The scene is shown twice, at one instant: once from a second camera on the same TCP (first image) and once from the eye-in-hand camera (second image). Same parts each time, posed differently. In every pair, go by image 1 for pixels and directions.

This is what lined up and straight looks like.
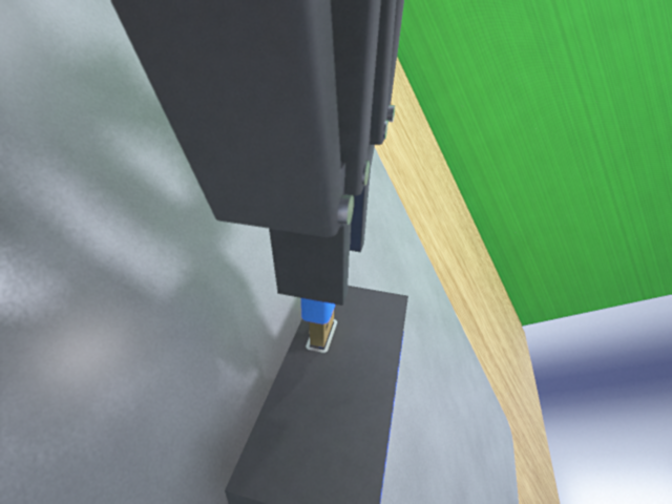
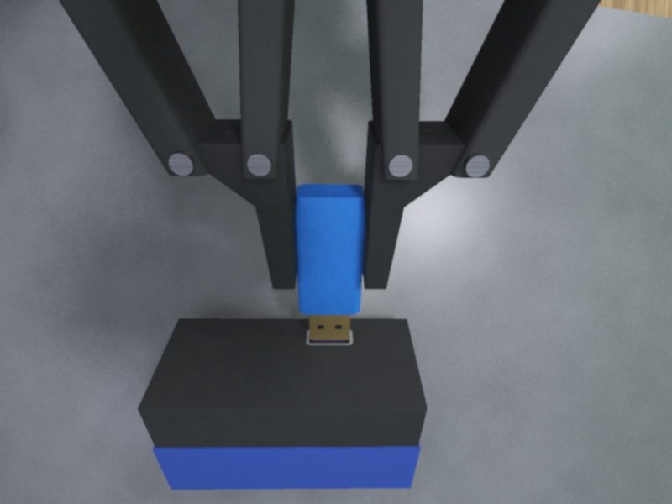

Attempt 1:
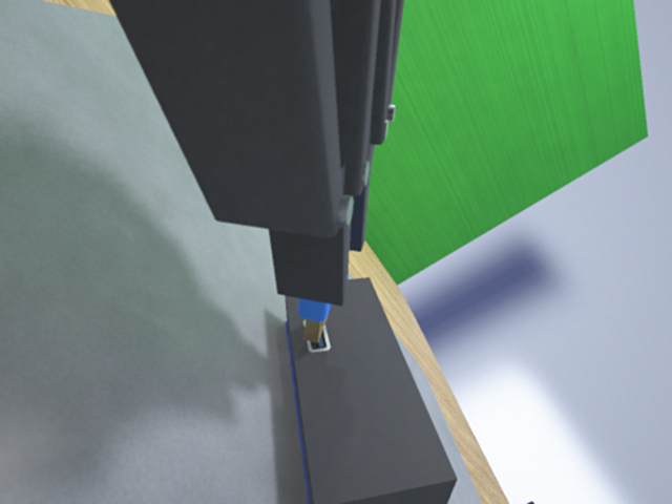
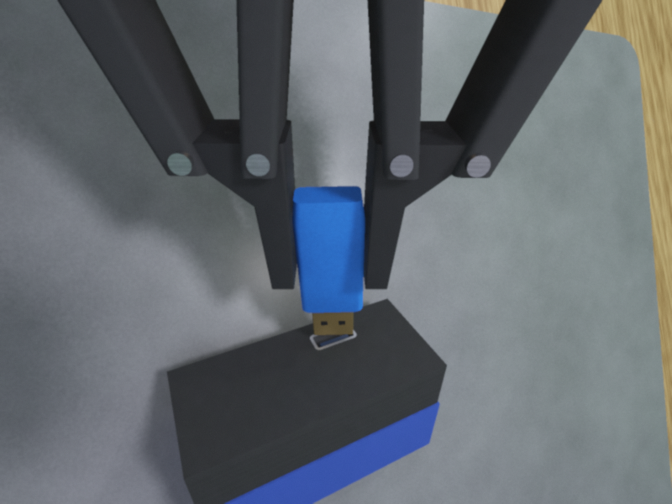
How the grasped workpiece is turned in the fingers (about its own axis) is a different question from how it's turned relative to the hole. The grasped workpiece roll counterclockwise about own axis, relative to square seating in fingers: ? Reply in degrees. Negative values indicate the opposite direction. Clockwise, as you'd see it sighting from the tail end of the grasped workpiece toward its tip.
0
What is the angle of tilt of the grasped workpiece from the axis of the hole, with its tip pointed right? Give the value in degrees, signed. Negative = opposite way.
-4
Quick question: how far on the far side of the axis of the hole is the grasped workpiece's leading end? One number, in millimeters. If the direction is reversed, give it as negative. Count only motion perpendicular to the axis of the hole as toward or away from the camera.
0.0
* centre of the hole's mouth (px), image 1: (316, 334)

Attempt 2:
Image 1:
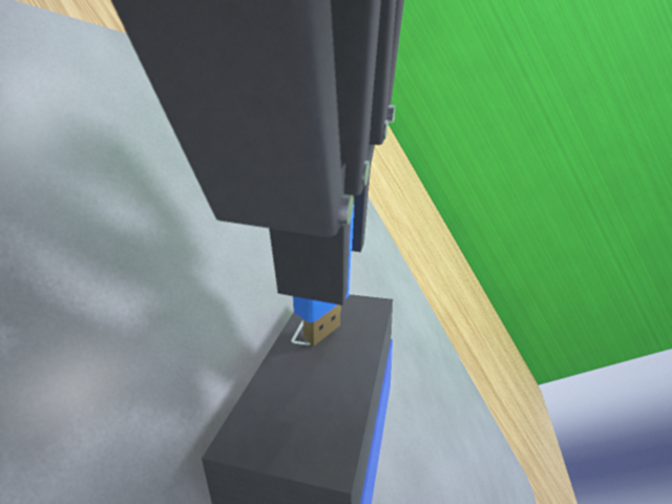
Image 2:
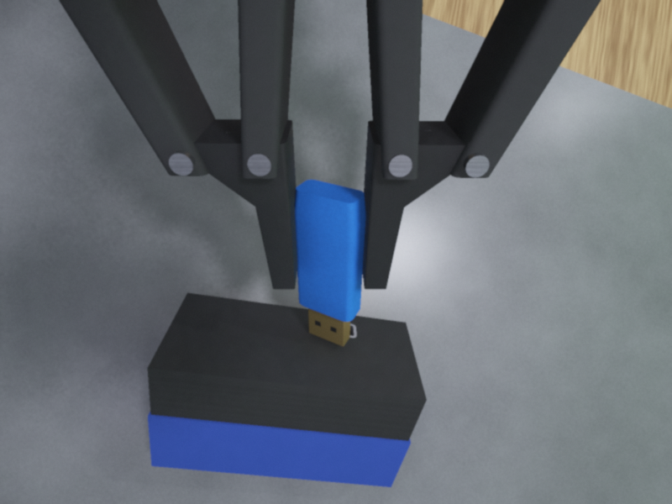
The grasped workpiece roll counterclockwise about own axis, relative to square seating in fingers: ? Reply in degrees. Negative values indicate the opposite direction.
-29
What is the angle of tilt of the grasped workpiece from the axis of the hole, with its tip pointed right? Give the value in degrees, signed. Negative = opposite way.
-1
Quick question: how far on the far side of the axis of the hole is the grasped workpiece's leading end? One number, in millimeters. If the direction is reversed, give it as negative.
-3.7
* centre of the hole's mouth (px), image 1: (307, 330)

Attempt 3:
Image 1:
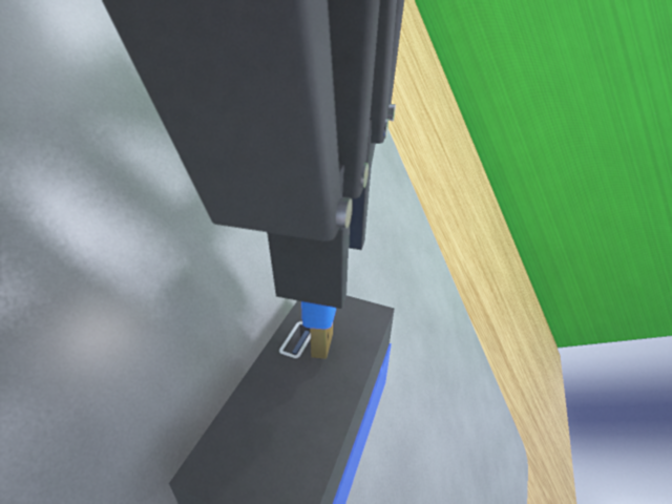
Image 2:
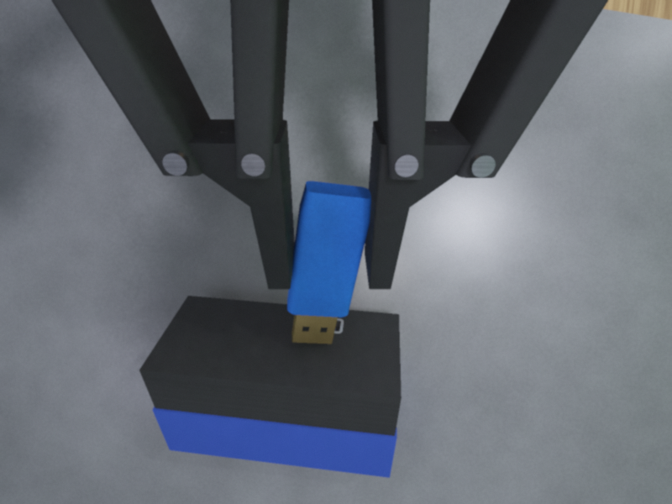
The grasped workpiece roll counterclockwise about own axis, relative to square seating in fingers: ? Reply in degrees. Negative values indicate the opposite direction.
6
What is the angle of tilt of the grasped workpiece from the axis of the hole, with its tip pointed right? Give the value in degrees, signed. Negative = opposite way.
1
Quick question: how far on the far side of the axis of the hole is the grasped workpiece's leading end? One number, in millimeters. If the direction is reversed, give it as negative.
-5.3
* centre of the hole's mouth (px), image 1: (298, 339)

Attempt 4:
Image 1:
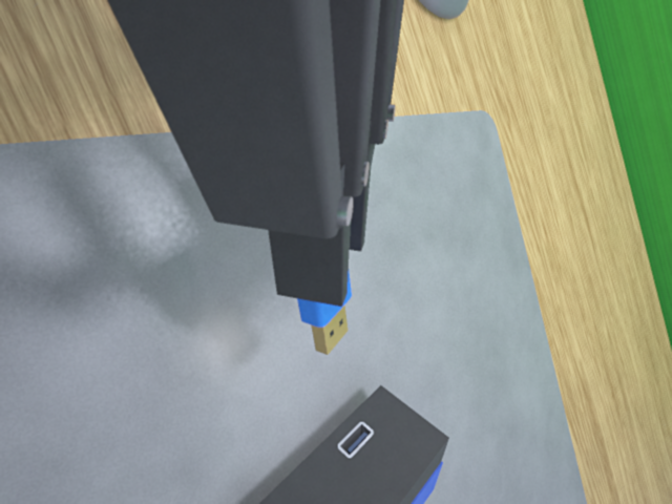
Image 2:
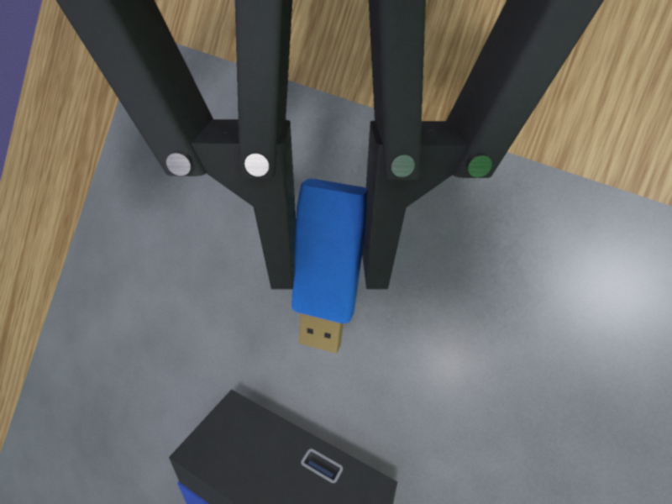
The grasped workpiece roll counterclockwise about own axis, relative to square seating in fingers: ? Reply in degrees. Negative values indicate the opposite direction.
-17
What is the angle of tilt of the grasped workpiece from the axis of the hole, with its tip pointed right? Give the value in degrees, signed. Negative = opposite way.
8
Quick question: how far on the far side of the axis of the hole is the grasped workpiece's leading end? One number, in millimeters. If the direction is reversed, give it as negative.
1.3
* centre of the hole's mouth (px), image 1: (355, 439)

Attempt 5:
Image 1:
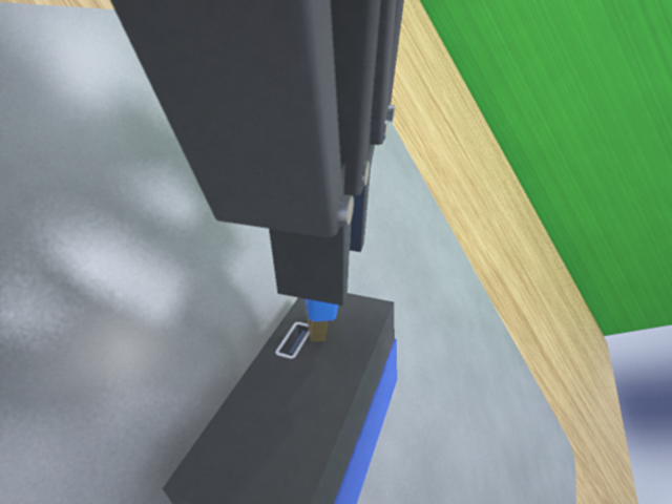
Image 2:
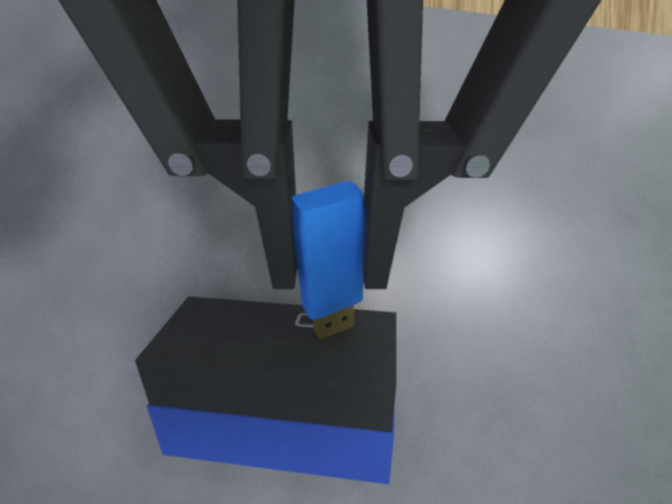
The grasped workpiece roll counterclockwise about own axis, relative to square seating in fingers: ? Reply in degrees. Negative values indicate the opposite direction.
25
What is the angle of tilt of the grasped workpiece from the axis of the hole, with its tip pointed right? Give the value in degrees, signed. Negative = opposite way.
-11
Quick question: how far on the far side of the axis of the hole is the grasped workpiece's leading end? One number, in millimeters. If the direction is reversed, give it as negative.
2.3
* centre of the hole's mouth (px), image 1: (294, 339)
